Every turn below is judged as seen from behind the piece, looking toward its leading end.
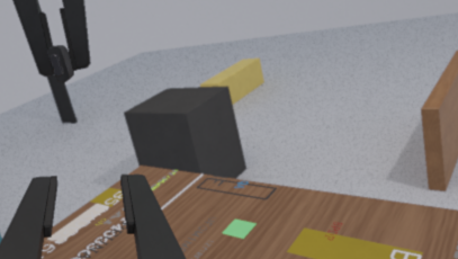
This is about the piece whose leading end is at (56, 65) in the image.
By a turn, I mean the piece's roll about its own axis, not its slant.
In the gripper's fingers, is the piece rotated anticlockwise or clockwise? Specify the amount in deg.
4° clockwise
